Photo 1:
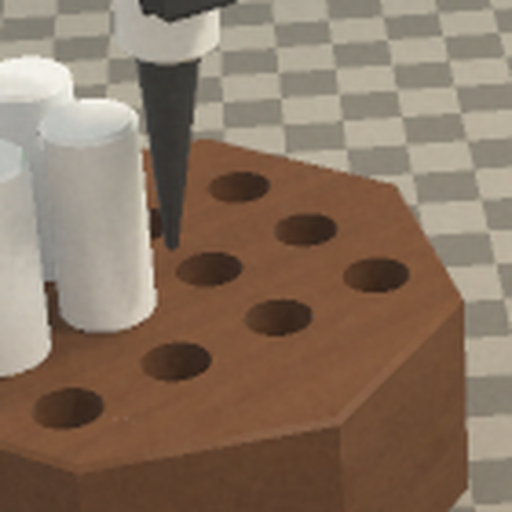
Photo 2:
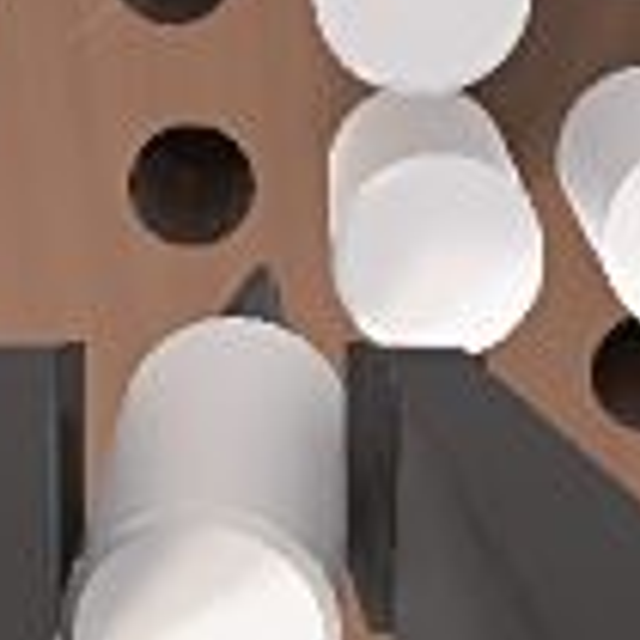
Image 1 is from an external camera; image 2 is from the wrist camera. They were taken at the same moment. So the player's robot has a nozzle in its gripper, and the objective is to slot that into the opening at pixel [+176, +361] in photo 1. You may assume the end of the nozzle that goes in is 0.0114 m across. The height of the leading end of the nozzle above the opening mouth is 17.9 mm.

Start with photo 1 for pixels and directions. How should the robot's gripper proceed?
Swing the nozzle's back end 3° left, pivoting on its tip. Shift the nozzle 1 mm left and 9 mm closer to the camera. Then slide it straight in.
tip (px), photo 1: [172, 246]
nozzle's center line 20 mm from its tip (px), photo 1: [169, 144]
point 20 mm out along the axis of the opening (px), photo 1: [167, 262]
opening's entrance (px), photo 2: [191, 186]
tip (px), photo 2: [262, 277]
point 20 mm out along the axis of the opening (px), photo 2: [180, 229]
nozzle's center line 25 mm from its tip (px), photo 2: [246, 364]
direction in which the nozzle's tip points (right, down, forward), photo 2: [0.12, -0.32, 0.94]
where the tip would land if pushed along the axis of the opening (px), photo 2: [265, 234]
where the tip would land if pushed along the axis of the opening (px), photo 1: [179, 334]
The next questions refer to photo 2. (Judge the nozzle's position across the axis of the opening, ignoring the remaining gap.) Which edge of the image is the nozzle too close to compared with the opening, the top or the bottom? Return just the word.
bottom
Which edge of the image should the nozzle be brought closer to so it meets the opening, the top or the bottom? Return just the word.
top
